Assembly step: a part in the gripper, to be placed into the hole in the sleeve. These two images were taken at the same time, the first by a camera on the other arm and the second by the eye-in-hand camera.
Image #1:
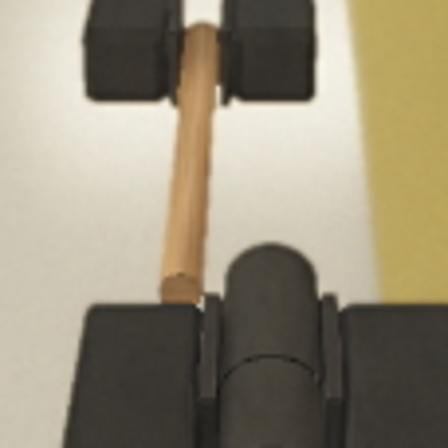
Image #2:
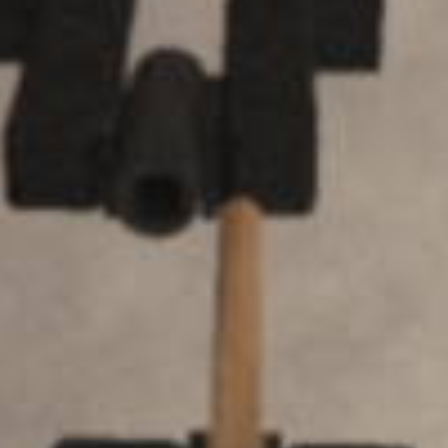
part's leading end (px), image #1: [180, 292]
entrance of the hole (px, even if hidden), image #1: [271, 281]
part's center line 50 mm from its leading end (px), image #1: [199, 75]
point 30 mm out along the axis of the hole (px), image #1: [271, 140]
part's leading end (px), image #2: [240, 218]
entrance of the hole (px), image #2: [156, 200]
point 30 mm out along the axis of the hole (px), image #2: [139, 344]
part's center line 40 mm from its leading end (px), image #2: [235, 424]
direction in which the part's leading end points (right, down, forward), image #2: [0.01, -0.40, 0.92]
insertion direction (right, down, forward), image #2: [0.01, -0.40, 0.92]
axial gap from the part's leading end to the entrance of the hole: 1 mm
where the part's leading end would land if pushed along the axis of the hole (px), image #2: [240, 216]
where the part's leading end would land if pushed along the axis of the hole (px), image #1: [180, 295]
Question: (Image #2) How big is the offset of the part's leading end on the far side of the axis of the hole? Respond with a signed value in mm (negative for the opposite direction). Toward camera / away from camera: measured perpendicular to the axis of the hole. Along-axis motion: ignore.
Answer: 1
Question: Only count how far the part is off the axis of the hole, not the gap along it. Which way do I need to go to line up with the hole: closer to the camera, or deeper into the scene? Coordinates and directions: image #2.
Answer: Closer to the camera.
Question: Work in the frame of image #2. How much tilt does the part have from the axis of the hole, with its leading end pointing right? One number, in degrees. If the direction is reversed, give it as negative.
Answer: 0
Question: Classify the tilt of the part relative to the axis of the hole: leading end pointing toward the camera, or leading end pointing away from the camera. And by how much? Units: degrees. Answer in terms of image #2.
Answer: 0°
